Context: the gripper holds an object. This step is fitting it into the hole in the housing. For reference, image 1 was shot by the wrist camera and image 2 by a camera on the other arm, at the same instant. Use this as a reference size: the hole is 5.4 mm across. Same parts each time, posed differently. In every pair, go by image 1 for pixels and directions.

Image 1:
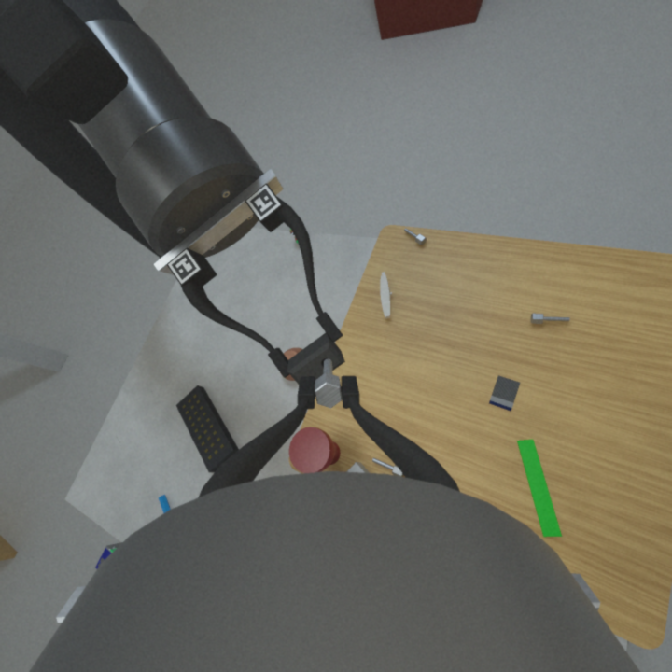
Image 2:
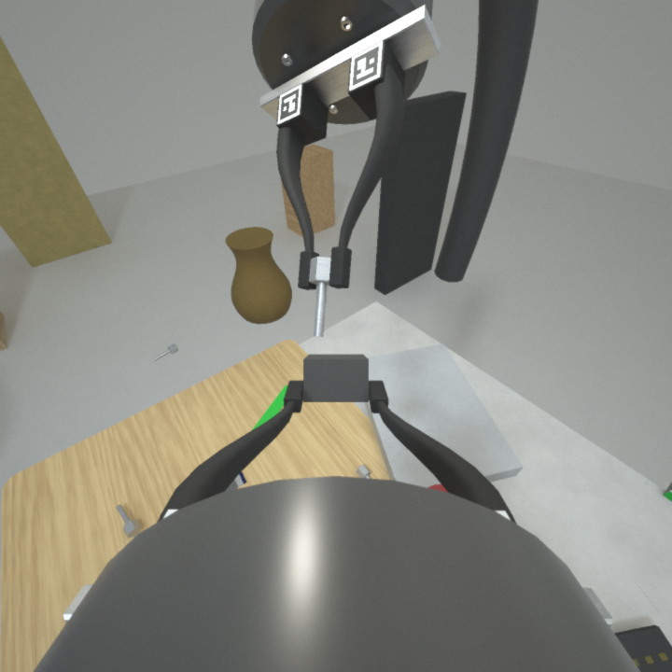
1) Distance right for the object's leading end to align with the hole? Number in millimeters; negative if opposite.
-1
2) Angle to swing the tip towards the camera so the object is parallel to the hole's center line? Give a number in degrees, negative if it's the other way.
-0.7
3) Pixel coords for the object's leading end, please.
(328, 362)
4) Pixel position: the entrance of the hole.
(326, 363)
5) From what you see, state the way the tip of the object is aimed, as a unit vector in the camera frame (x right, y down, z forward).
[-0.02, -0.33, 0.94]

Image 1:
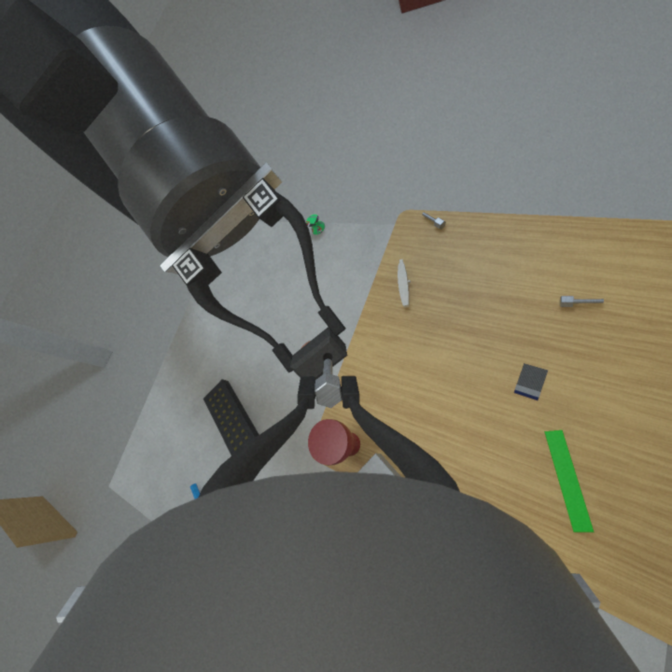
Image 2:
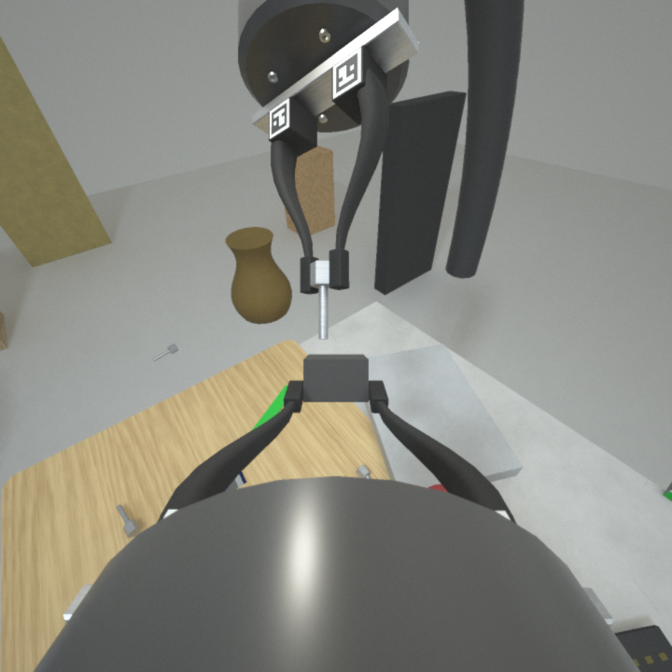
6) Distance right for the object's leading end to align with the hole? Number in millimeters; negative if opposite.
0
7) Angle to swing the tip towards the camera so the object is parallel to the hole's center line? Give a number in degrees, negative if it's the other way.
0.0
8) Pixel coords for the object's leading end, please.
(328, 362)
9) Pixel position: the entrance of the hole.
(327, 357)
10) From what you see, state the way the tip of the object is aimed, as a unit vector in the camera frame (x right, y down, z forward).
[-0.02, -0.33, 0.94]

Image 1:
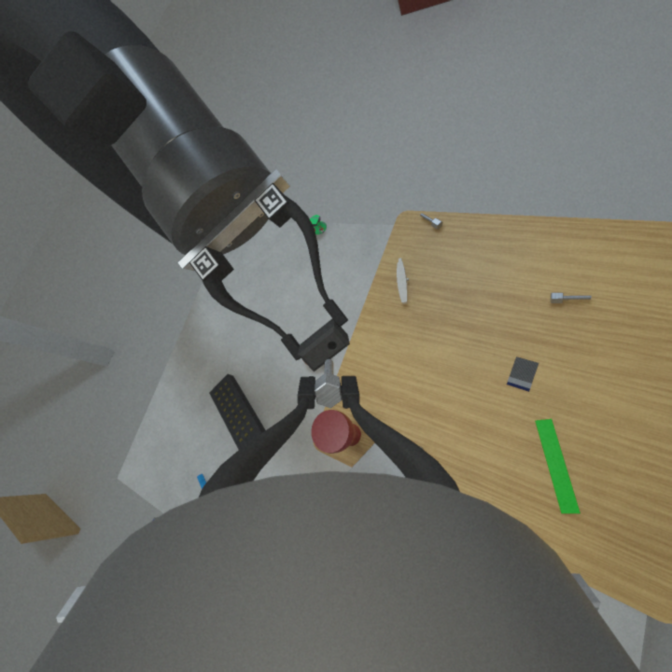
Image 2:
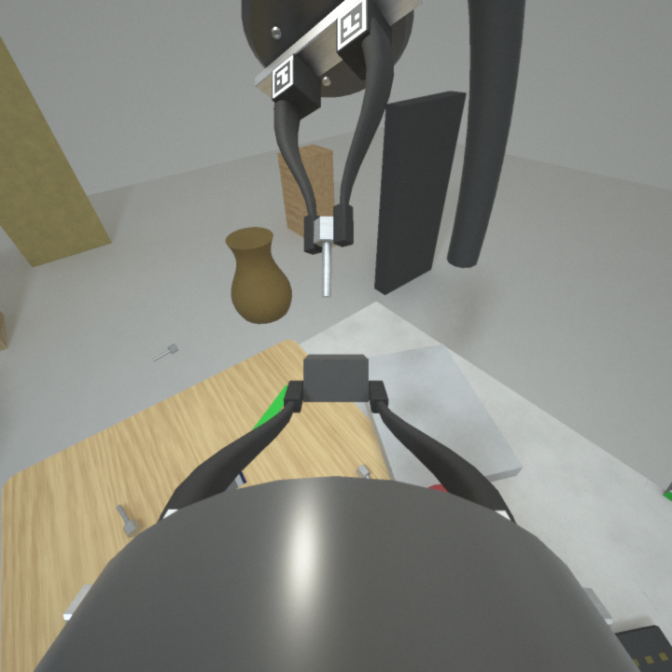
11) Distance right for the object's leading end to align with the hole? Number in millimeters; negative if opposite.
+2
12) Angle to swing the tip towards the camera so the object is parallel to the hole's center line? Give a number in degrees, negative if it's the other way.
+0.2
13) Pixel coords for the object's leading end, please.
(329, 363)
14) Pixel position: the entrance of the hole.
(332, 346)
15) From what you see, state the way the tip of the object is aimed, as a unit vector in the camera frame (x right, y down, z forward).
[0.00, -0.32, 0.95]
